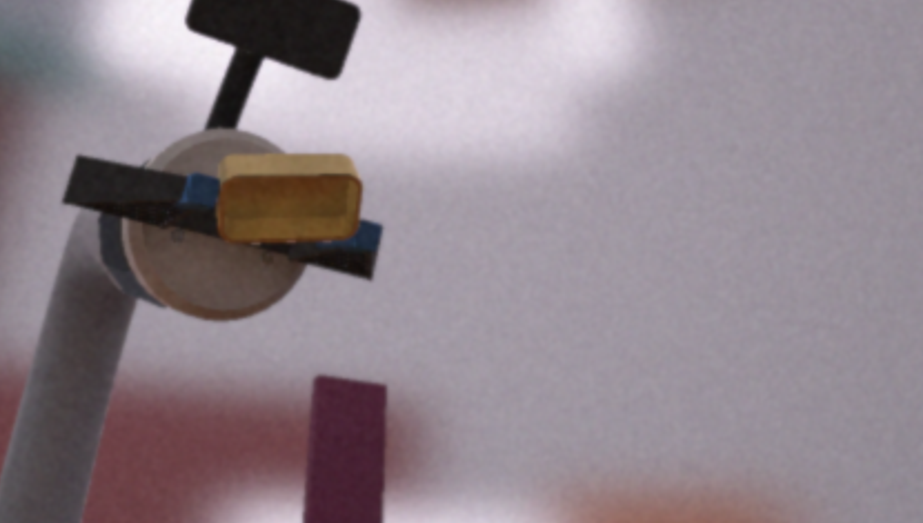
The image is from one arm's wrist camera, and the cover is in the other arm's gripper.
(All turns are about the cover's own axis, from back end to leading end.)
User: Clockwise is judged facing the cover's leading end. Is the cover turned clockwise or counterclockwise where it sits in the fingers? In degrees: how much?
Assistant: 19° counterclockwise
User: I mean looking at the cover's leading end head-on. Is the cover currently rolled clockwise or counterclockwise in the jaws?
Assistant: counterclockwise
